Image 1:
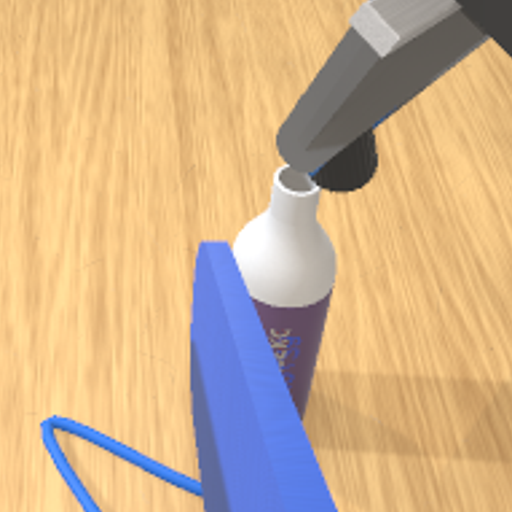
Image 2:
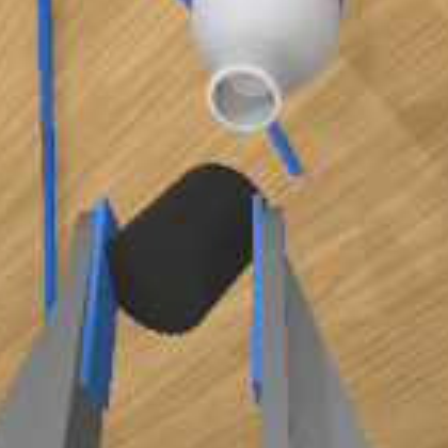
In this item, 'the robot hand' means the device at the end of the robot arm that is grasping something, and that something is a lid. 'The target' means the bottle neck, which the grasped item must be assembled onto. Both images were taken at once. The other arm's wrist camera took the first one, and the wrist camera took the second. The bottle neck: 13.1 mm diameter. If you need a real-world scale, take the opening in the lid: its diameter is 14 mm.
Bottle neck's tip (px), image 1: [298, 179]
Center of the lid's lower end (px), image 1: [342, 164]
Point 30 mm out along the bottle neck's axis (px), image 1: [313, 91]
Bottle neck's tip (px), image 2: [243, 100]
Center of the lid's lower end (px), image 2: [224, 210]
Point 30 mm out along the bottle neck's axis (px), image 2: [215, 204]
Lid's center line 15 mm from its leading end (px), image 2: [177, 258]
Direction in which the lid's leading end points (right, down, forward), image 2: [0.41, -0.50, 0.76]
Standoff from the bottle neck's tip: 14.7 mm
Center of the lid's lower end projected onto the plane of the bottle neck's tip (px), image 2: [236, 161]
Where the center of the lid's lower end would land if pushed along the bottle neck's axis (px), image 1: [333, 205]

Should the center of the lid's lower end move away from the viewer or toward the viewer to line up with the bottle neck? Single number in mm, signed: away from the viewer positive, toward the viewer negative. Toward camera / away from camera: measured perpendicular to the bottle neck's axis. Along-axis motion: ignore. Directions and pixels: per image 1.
7.8

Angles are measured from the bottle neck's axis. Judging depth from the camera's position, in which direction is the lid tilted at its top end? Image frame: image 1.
Toward the camera's position

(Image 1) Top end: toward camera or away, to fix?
away

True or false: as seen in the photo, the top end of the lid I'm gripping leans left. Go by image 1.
True

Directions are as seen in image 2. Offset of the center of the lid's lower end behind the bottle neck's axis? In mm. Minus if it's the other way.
12.9
